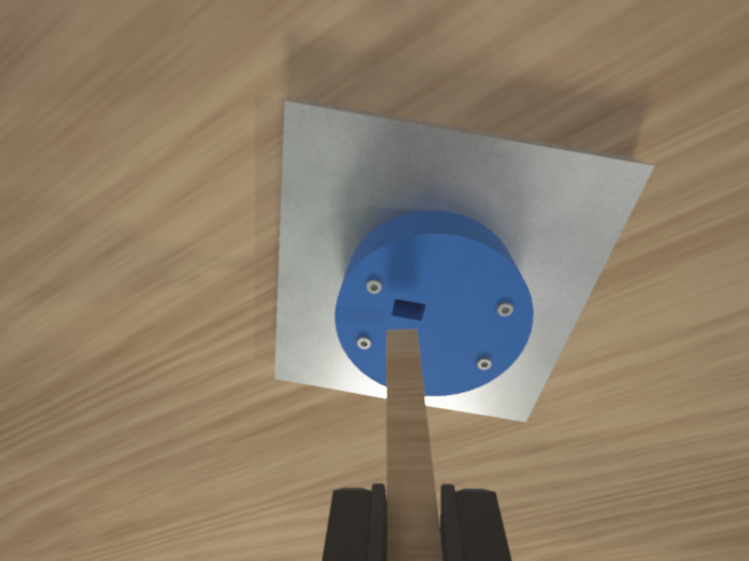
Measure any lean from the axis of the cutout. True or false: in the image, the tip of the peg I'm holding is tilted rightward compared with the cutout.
False

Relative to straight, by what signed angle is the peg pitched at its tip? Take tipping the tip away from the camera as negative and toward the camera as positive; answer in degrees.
+2°

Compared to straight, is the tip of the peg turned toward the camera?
Yes

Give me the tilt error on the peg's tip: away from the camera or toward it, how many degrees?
Toward the camera, 2°

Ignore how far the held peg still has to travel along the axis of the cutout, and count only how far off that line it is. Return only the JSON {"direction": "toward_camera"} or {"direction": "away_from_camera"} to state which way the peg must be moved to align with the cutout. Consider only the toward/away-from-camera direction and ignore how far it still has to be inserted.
{"direction": "toward_camera"}

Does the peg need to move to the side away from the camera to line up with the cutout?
No

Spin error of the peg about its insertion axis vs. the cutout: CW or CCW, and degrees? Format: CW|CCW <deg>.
CCW 13

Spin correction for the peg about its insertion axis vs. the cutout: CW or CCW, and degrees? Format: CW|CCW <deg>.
CW 13

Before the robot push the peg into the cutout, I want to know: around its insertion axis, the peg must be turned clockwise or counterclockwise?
Clockwise

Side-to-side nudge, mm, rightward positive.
1.7 mm

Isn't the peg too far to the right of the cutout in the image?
No

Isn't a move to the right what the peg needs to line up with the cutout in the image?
Yes
